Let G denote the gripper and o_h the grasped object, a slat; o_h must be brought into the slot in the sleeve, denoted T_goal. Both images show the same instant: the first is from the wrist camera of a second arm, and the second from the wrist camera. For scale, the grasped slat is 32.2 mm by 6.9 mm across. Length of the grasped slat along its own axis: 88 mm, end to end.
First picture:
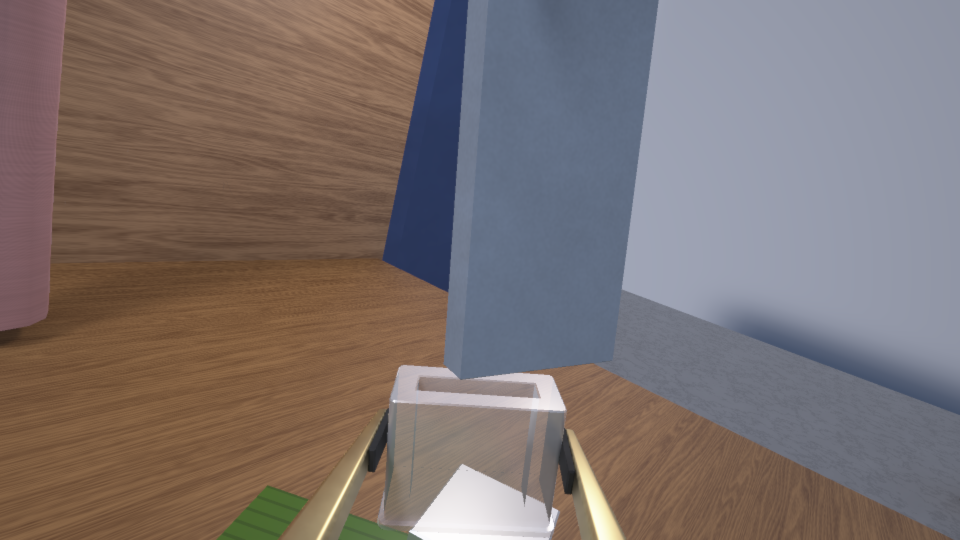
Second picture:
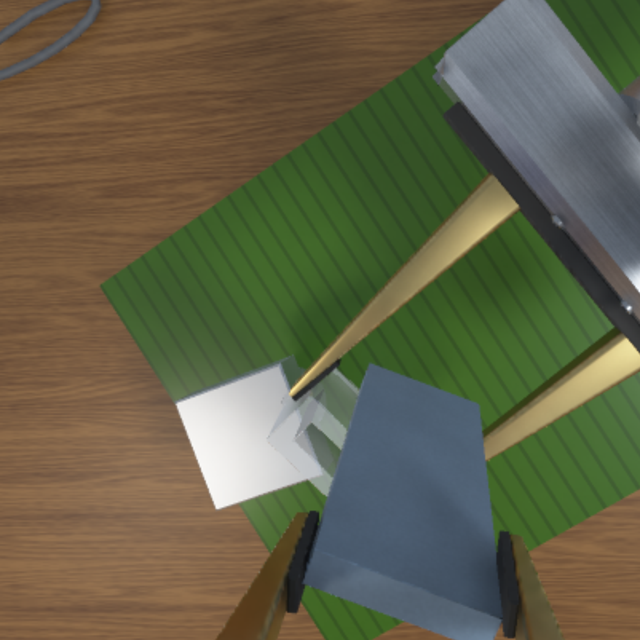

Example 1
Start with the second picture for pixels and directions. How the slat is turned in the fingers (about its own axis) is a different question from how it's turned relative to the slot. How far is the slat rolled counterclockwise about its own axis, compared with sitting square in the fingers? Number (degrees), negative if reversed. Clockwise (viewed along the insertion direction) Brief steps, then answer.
Across its tip, its midline runs from x=365, y=373 to x=474, y=414
Square in the fingers, that would run from x=362, y=388 to x=478, y=399
So it's rolled about 16° clockwise
Final answer: -16
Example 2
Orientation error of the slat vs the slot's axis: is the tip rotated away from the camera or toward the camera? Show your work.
Tip at x=419, y=394
50 mm back along its center line: x=412, y=483
If it were straight, that would be at x=422, y=469
The difference has a component of 15.0 px away from the camera
At about 4.47 px/mm, that's 15.0 / 4.47 = 3.4 mm
Its rear end leans asin(3.4 / 50) = 4° that way, so its tip points toward the camera
Final answer: Toward
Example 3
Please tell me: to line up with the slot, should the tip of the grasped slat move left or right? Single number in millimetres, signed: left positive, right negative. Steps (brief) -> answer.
Tip at x=419, y=394, slot at x=340, y=467
Gap along the axis ≈ 27.0 mm
Pushed straight in, it lands at x=418, y=366
Its miss has a component of 65.8 px right
Scale that way ≈ 3.15 px/mm
Offset = 65.8 / 3.15 = 20.9 mm
Final answer: 20.9
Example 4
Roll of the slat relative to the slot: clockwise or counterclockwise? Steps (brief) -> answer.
Across its tip, its midline runs from x=365, y=373 to x=474, y=414
Matched to the slot, that would run from x=378, y=354 to x=460, y=433
So it's rolled about 24° counterclockwise
Final answer: Counterclockwise
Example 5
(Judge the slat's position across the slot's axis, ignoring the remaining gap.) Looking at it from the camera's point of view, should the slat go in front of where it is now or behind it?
behind
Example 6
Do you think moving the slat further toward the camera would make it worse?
Yes
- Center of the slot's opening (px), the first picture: x=478, y=386
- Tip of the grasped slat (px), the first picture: x=532, y=363
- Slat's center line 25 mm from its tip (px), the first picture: x=546, y=226
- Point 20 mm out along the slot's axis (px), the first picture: x=484, y=319
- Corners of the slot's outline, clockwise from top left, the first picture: x=419, y=375, x=534, y=383, x=539, y=397, x=416, y=389
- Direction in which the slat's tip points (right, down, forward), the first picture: [-0.08, 0.98, 0.16]
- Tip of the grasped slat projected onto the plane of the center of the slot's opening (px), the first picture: x=516, y=490
